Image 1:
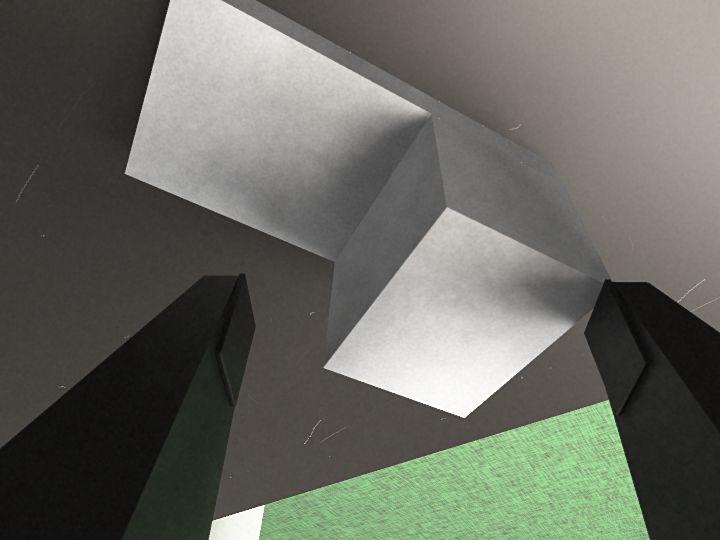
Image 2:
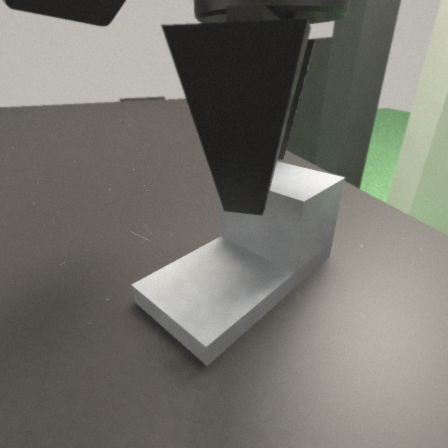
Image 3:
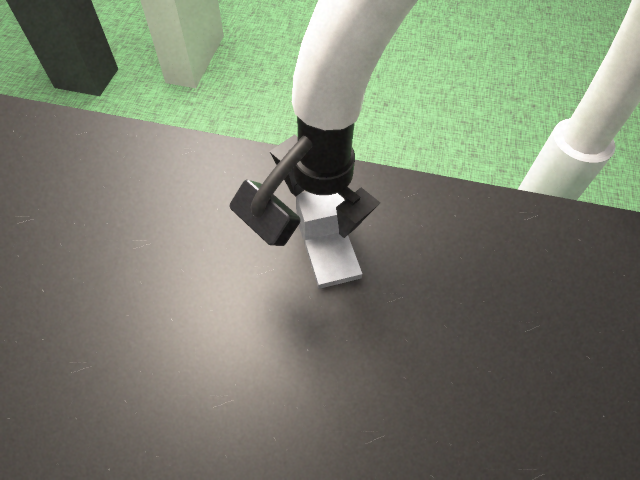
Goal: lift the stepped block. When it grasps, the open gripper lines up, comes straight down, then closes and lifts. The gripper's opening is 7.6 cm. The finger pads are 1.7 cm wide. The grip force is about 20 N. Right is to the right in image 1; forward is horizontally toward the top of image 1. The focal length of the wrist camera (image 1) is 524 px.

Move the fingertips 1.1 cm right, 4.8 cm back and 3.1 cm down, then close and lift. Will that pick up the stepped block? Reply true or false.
false

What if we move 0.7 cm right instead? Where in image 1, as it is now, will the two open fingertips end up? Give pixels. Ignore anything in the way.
[282, 301] and [626, 307]

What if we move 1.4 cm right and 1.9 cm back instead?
[317, 357] and [628, 364]

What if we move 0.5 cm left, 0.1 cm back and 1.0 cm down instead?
[239, 274] and [560, 279]

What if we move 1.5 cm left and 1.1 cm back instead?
[196, 333] and [516, 339]
